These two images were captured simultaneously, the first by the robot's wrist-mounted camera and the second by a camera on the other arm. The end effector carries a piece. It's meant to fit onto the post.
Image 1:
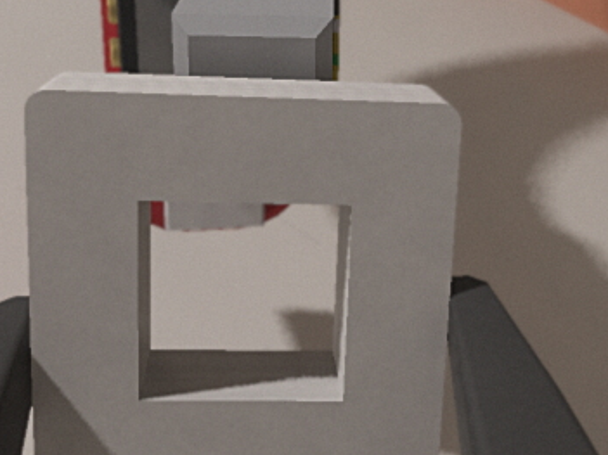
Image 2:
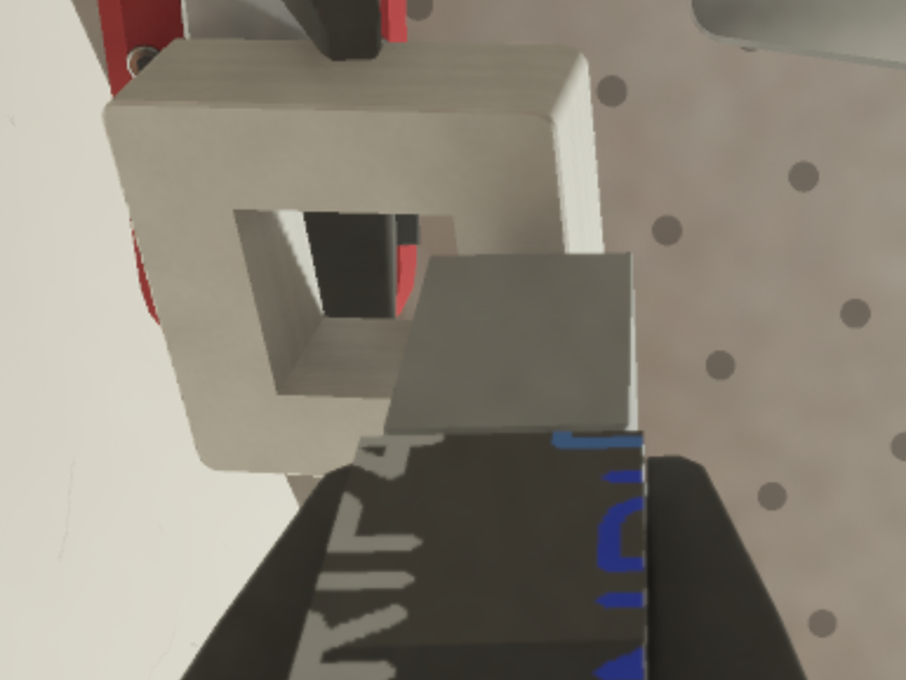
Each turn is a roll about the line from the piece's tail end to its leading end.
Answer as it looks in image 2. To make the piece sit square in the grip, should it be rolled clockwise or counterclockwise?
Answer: Clockwise

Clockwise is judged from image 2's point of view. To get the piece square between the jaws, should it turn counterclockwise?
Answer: No
